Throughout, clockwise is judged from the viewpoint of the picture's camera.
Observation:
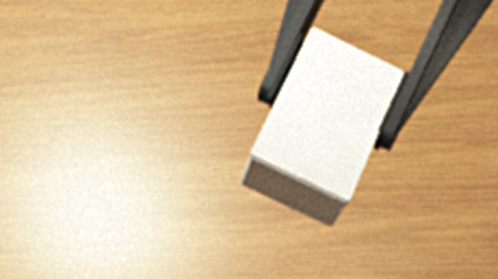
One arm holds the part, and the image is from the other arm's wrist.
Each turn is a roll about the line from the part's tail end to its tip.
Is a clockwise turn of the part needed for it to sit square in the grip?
no
